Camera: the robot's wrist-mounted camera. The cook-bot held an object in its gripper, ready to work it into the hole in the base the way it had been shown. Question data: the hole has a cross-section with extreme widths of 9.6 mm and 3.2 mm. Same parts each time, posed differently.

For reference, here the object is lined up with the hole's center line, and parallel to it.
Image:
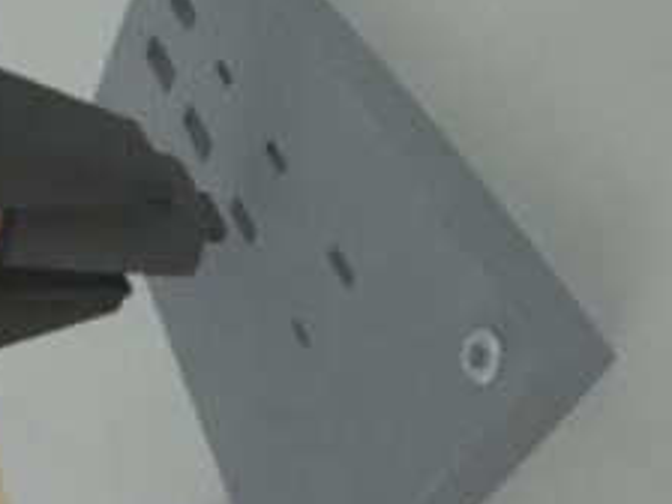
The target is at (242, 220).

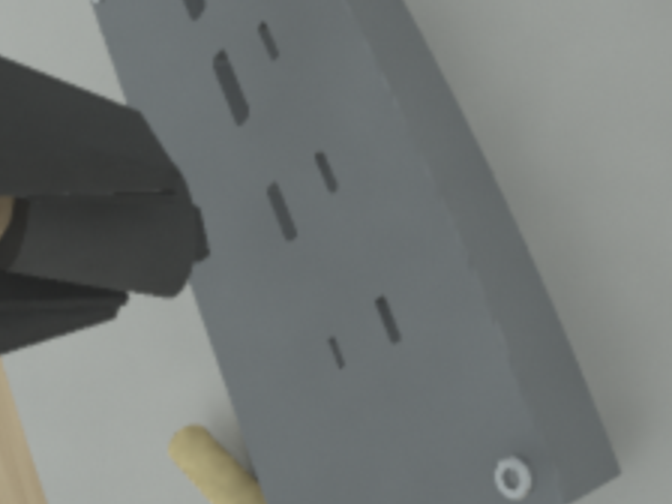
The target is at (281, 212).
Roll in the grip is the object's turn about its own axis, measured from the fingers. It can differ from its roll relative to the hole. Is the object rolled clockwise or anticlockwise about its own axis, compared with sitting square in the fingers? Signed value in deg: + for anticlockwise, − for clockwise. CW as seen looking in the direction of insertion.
-18.6
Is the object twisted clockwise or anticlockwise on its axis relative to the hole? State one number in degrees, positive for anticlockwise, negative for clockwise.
1.8
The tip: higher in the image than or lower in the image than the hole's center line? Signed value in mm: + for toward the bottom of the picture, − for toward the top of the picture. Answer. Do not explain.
2.1
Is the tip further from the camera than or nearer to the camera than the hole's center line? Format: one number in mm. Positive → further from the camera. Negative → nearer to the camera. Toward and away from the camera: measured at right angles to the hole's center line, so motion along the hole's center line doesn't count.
7.9
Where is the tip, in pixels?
(199, 234)

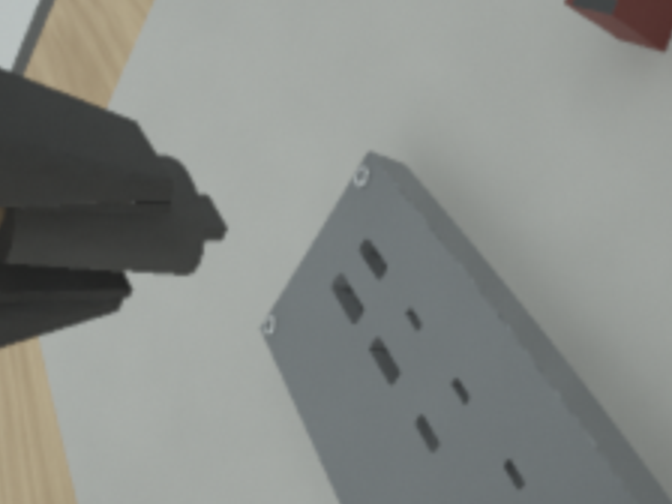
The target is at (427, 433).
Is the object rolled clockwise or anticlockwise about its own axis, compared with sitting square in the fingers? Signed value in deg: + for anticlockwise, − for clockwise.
3.6
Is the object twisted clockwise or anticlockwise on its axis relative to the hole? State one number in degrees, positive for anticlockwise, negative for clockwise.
-3.0
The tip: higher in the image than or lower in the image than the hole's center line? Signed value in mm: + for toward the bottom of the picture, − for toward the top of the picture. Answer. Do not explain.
-28.0
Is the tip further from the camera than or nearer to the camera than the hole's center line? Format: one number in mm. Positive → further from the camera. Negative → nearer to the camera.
-17.4
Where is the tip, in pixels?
(214, 217)

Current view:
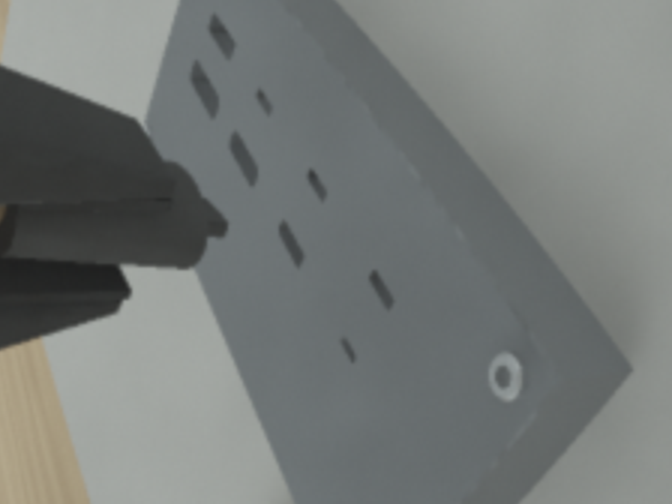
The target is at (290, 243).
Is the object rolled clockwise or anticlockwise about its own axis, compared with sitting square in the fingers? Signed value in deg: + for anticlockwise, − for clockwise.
14.4
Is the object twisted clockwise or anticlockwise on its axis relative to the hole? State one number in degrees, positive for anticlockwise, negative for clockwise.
14.4
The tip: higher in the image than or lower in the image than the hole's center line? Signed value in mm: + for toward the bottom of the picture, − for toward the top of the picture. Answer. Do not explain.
-3.9
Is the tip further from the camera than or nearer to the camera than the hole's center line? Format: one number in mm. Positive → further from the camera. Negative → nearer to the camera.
-5.1
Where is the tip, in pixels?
(214, 217)

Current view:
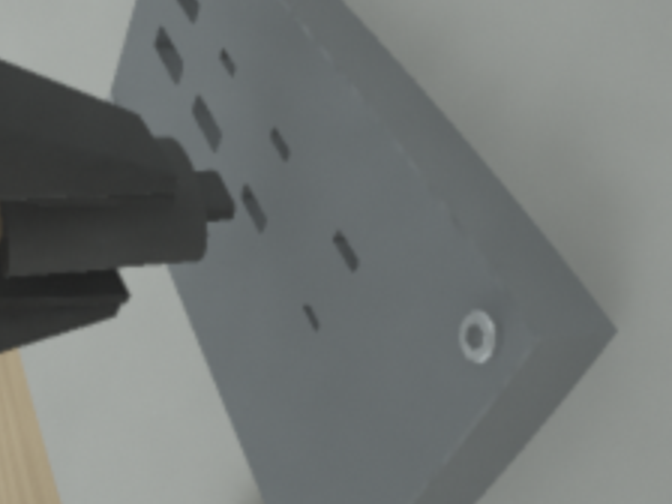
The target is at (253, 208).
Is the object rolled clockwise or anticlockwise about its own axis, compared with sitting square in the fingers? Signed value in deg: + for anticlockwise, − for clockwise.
0.0
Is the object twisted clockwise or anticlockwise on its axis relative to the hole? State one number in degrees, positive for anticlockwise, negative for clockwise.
0.0
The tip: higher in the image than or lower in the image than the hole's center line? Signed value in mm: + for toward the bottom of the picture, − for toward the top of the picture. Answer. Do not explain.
-1.9
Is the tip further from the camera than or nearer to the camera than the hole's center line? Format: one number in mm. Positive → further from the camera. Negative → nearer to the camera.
-3.8
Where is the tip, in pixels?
(224, 194)
